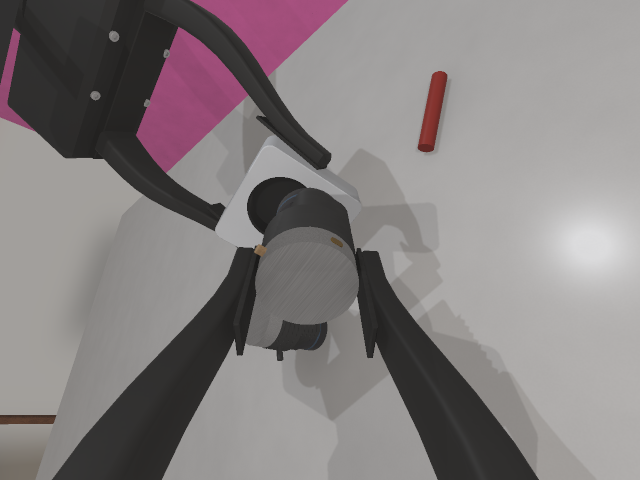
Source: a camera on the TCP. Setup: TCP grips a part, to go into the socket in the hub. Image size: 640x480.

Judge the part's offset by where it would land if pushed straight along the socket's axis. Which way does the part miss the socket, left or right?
right
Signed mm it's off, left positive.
-13.6 mm
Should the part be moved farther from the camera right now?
Yes
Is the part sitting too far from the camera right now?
No
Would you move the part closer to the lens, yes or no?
No
